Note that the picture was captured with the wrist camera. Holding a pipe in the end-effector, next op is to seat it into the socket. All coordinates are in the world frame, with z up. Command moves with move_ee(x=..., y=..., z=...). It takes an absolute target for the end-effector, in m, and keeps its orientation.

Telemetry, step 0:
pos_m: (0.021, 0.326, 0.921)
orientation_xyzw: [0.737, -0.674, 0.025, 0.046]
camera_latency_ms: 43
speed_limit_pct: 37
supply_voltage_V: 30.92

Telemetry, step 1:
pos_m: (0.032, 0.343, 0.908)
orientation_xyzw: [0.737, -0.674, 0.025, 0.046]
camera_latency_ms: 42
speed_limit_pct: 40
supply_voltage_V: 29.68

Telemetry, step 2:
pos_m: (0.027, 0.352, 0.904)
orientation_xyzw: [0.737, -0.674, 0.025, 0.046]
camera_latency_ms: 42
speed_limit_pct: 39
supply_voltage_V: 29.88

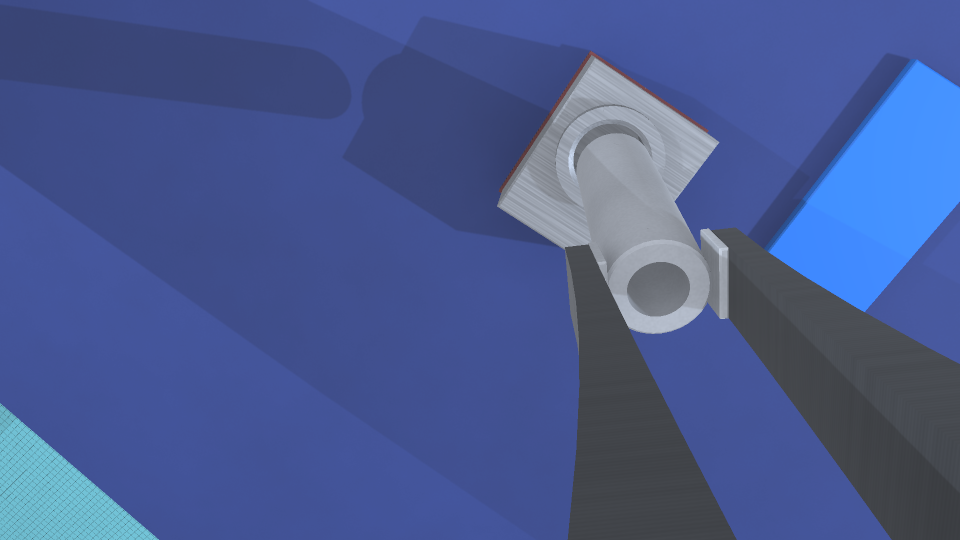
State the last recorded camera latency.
42 ms

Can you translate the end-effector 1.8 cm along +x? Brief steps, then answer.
Now at (0.027, 0.352, 0.904)
Move by (0.018, 0.000, 0.000)
x: 0.027 + 0.018 = 0.045
y: 0.352 + 0.000 = 0.352
z: 0.904 + 0.000 = 0.904
So: move_ee(x=0.045, y=0.352, z=0.904)

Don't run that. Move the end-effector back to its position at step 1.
move_ee(x=0.032, y=0.343, z=0.908)
